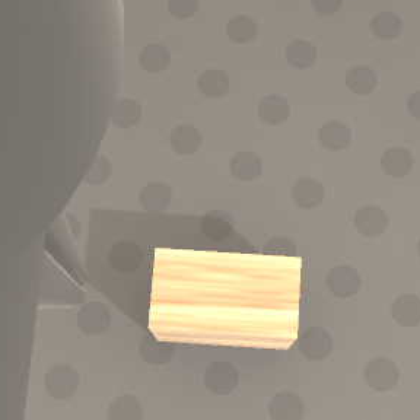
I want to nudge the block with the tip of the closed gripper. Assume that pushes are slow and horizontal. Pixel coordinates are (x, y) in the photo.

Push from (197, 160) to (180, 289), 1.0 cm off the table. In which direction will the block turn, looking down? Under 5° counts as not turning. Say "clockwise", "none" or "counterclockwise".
counterclockwise
